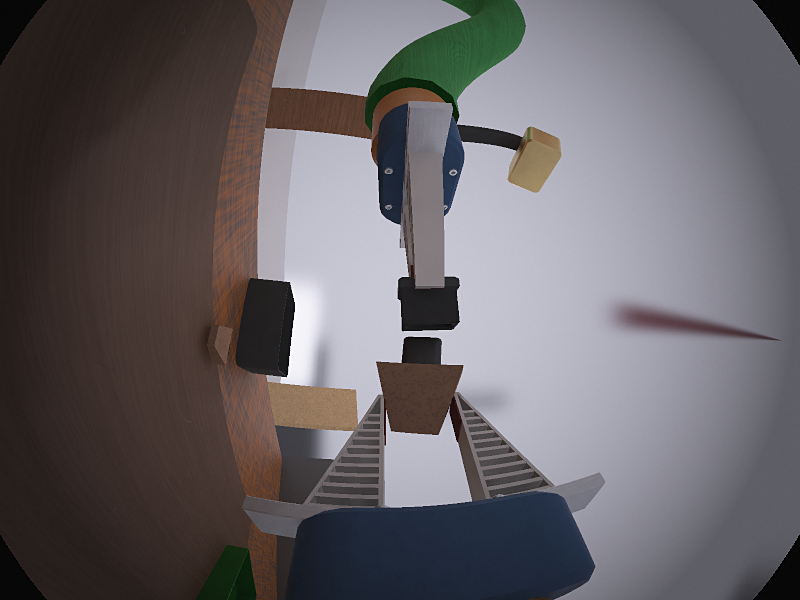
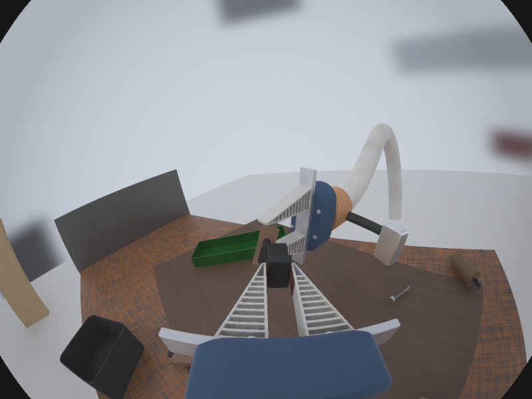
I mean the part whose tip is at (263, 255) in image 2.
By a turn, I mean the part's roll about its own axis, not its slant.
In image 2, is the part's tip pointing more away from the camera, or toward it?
Toward

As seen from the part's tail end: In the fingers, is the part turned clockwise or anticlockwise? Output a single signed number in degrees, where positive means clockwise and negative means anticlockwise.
-11

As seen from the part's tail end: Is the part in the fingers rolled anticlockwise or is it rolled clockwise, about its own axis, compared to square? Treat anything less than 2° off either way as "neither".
Anticlockwise

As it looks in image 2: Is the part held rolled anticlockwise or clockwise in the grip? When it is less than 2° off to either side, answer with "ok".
Clockwise
